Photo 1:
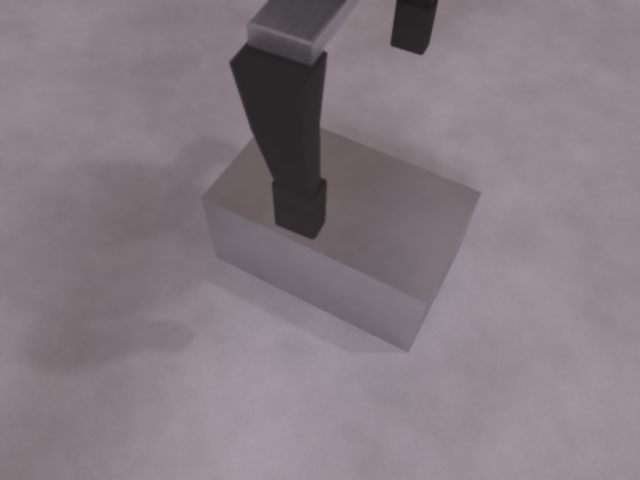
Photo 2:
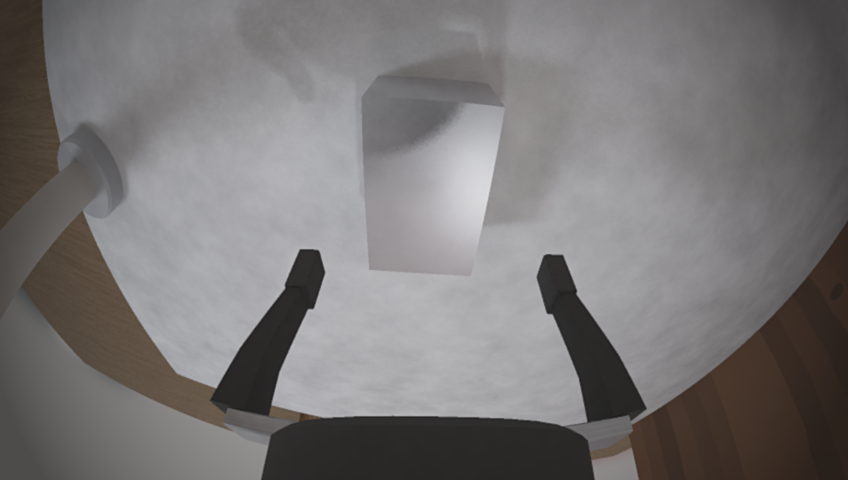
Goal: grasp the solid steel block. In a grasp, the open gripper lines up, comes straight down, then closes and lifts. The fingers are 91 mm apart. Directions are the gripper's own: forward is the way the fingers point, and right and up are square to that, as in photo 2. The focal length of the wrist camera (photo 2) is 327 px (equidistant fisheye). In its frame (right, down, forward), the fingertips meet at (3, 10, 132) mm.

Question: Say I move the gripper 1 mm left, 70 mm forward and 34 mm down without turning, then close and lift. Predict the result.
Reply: It swings in the fingers, since they grip too far from its center of mass.

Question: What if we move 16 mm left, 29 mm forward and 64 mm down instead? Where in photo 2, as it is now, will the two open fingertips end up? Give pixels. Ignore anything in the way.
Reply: (330, 302) and (476, 306)

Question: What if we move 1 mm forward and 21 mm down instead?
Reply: (332, 292) and (527, 296)
